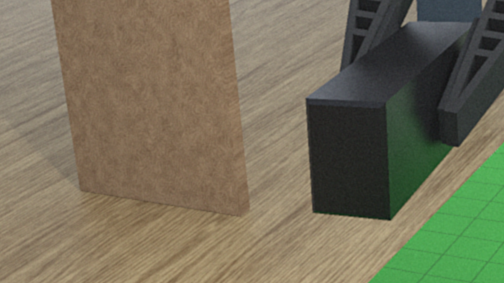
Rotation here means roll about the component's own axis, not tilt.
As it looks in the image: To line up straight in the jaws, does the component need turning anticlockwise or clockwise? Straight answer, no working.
Clockwise

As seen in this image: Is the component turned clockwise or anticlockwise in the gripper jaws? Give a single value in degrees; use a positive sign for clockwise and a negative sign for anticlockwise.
-8
